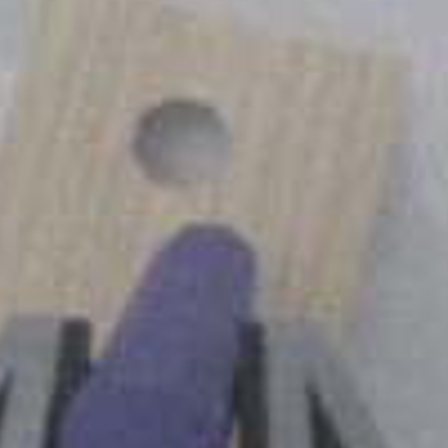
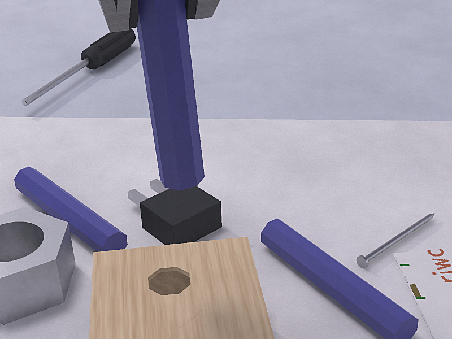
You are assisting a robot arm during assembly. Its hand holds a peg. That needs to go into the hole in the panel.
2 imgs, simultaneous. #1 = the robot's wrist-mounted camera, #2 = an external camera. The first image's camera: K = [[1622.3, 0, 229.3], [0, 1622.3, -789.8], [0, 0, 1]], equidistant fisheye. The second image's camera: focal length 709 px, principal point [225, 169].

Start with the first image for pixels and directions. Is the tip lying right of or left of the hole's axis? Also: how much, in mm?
right, 4.0 mm

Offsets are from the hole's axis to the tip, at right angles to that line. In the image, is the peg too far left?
No

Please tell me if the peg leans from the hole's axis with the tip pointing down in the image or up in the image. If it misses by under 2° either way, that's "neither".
neither

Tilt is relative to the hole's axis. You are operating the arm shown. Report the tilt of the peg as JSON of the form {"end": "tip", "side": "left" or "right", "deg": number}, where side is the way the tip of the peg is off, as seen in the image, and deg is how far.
{"end": "tip", "side": "right", "deg": 3}

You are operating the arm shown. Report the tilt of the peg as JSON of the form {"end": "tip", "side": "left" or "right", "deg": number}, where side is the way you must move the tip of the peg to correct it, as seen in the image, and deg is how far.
{"end": "tip", "side": "left", "deg": 3}

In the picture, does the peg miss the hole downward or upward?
It misses downward in the picture.

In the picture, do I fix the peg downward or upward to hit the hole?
Fix it upward in the picture.
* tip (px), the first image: [206, 271]
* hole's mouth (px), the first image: [181, 144]
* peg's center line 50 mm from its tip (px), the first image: [166, 386]
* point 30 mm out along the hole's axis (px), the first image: [174, 177]
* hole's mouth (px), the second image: [169, 280]
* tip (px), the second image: [182, 178]
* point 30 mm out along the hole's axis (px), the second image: [162, 201]
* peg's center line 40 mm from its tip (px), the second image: [164, 41]
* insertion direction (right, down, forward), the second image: [0.03, 0.85, 0.52]
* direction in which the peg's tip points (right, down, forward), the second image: [0.08, 0.85, 0.53]
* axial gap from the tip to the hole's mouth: 42.6 mm
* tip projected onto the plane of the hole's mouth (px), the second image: [190, 295]
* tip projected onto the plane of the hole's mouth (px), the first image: [210, 207]
